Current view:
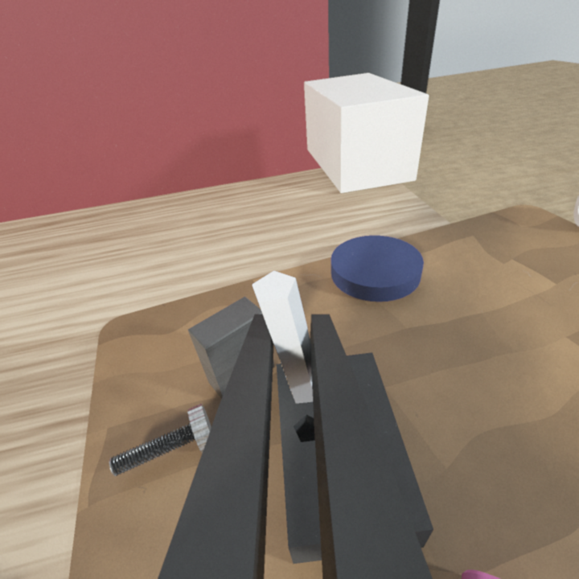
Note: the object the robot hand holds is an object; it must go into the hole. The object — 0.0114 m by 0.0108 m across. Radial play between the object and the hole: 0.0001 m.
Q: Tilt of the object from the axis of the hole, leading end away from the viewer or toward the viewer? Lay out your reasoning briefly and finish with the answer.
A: If it were straight, the object would be seen about 34° from end-on
It's seen about 31° from end-on
Its tail end leans 34 - 31 = 3° toward the viewer, so its leading end points away from the viewer
Answer: away
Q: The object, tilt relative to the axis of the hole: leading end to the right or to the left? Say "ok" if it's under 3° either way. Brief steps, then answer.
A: Leading end at [305, 389]
50 mm back along its center line: [274, 290]
If it were straight, that would be at [294, 279]
The difference has a component of 20.1 px to the left
At about 3.86 px/mm, that's 20.1 / 3.86 = 5.2 mm
Its tail end leans asin(5.2 / 50) = 6° that way, so its leading end points to the right
Answer: right
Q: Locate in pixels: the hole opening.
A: [308, 428]
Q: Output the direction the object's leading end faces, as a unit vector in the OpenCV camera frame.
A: [0.19, 0.71, 0.68]
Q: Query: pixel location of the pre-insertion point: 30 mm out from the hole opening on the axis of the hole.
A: [303, 382]
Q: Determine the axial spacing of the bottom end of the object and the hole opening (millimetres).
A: 21.2 mm
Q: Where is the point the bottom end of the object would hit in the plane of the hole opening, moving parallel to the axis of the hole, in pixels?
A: [308, 420]
